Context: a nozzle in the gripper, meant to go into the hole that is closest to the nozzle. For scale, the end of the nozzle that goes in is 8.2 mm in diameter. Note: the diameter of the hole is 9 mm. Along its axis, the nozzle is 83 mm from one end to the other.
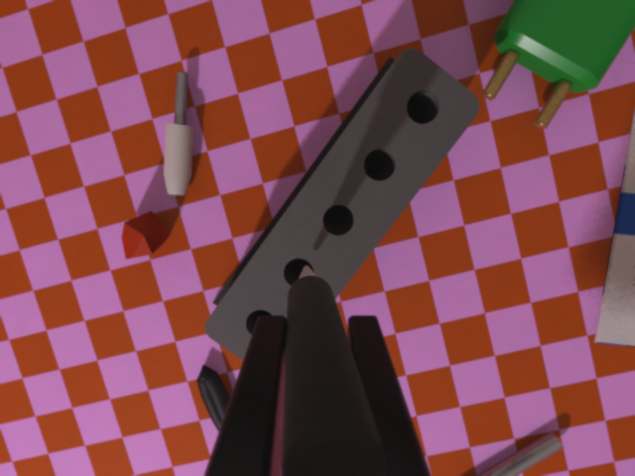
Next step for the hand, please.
Tilt the nozzle's rear end 3° to the left, pivoting on its tip. Move the nozzle 0.0024 m to the left and 0.0024 m toward the bottom of the picture. Then slide it straight in.
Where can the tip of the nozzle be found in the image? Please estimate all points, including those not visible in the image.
x=306, y=268
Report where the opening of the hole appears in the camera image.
x=298, y=273
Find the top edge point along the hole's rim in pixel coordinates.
x=298, y=258
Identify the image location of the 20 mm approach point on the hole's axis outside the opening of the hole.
x=295, y=293
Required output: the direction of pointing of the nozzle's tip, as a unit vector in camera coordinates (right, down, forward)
[-0.06, -0.17, 0.98]
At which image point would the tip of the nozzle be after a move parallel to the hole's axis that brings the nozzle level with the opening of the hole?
x=306, y=265
